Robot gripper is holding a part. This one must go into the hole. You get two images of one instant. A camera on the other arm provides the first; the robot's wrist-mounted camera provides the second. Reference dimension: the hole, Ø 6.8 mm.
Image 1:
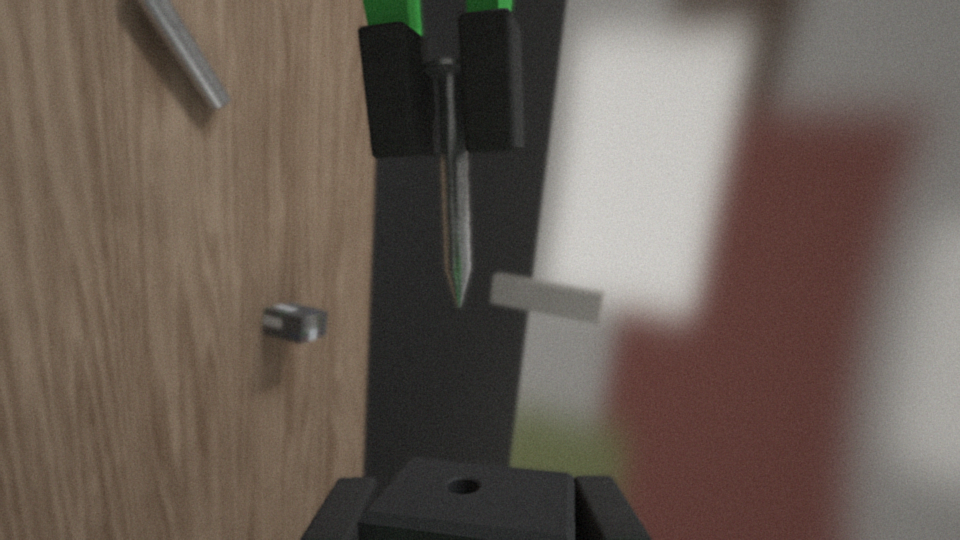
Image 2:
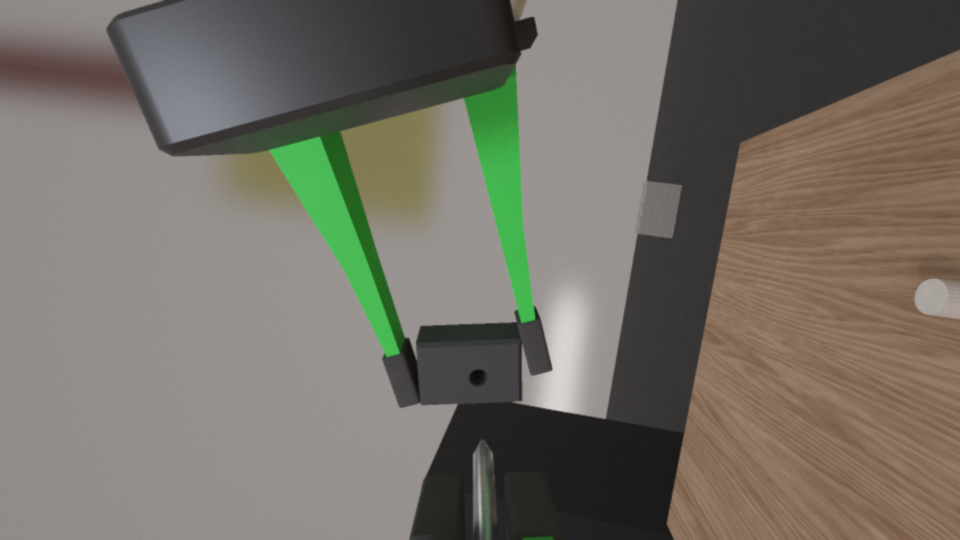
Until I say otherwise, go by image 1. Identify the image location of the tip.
(459, 307)

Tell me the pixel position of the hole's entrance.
(463, 484)

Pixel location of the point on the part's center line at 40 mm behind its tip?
(452, 107)

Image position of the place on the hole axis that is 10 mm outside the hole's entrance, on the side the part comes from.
(463, 437)

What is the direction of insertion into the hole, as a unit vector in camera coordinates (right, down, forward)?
[0.00, 1.00, 0.00]

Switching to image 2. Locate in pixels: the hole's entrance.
(478, 378)

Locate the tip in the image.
(482, 440)

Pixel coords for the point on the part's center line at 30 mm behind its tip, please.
(485, 512)

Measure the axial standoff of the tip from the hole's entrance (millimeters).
37 mm

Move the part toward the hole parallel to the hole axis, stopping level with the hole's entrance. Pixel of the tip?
(480, 375)

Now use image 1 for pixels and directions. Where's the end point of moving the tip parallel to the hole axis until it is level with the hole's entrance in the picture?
(458, 487)

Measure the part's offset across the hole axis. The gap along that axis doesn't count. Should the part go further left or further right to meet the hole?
right

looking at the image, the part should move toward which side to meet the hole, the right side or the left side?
the right side

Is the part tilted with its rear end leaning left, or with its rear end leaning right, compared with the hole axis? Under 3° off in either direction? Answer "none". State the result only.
none

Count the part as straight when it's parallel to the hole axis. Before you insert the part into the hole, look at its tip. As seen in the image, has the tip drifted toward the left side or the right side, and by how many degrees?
The right side, 2 degrees

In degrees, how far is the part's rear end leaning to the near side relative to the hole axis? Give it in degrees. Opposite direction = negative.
7

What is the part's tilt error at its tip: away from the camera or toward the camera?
The tip is off by 7° away from the camera.

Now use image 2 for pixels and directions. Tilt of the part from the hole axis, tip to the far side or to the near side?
far side
